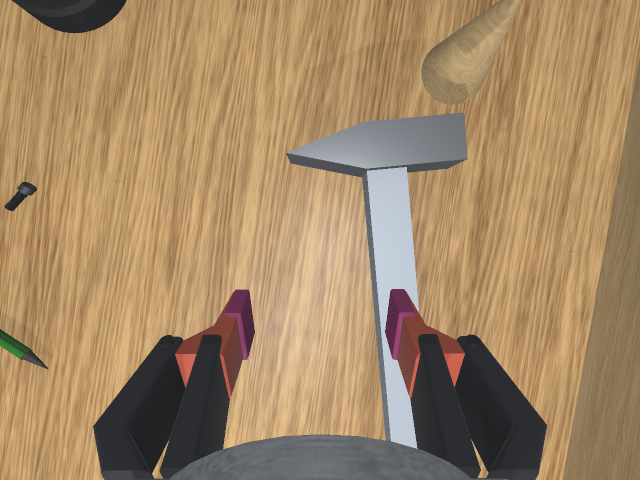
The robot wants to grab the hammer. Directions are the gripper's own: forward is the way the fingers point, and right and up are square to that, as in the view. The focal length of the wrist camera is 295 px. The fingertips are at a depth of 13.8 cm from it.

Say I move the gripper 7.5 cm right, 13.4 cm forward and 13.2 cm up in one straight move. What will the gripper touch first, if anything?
The cone
